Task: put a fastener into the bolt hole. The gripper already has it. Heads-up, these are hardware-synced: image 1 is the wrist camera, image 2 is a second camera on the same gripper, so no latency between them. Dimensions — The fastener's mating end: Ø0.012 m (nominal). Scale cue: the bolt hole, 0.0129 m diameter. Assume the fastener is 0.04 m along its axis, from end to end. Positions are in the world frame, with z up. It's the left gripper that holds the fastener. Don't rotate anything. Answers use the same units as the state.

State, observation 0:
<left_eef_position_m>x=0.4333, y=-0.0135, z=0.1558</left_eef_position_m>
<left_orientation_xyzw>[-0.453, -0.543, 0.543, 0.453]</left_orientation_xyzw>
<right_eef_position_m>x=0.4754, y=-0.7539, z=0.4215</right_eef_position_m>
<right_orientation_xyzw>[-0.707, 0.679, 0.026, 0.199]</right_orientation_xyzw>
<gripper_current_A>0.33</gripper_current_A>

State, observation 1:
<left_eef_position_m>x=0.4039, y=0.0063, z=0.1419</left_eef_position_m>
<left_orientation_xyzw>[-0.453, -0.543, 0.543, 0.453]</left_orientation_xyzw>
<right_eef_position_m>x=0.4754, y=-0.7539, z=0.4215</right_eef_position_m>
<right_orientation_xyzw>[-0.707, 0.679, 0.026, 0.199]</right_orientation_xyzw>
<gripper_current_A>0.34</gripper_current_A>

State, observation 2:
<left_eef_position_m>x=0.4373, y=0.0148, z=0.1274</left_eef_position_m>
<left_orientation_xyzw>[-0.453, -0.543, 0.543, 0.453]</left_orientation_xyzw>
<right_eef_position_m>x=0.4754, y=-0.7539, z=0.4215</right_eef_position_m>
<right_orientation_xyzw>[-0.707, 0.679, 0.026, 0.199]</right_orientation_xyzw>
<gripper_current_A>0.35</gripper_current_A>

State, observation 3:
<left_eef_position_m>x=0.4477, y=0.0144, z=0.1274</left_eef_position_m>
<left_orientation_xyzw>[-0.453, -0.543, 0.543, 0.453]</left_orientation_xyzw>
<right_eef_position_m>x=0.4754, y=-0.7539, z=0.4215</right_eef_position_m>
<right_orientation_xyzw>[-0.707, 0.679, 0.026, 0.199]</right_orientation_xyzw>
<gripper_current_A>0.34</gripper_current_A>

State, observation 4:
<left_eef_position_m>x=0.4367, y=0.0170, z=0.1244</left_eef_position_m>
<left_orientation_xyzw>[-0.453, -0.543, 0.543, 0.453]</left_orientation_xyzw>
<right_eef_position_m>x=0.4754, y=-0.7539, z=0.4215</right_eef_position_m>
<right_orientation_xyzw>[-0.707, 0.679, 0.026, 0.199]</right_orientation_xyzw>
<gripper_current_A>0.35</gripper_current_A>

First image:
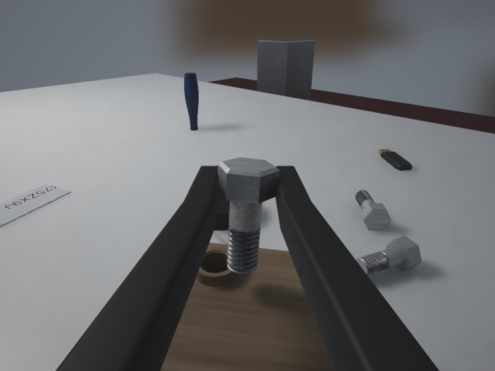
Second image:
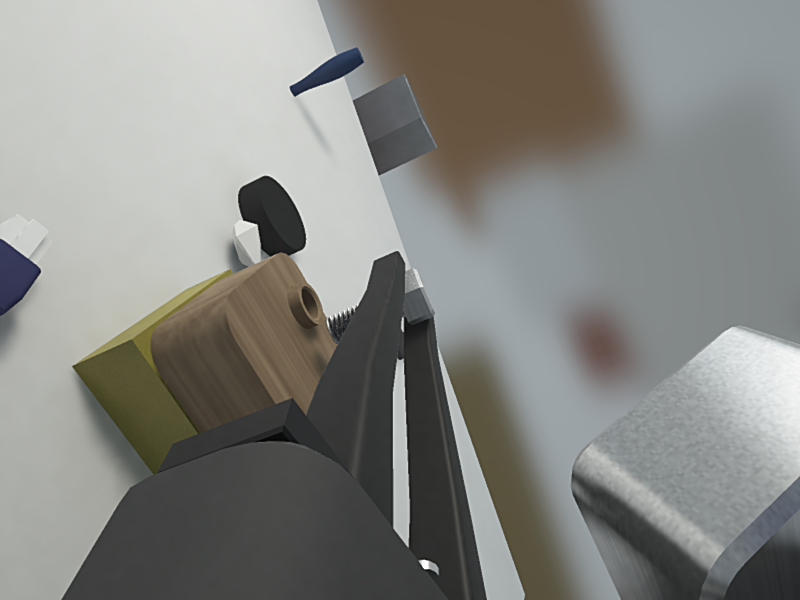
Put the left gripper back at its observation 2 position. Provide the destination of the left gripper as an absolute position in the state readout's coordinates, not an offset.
x=0.4373, y=0.0148, z=0.1274

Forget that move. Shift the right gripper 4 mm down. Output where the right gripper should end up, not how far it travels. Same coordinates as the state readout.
x=0.4754, y=-0.7539, z=0.4175

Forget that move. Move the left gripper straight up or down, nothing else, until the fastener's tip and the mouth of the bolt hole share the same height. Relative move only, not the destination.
x=0.0000, y=0.0000, z=-0.0046
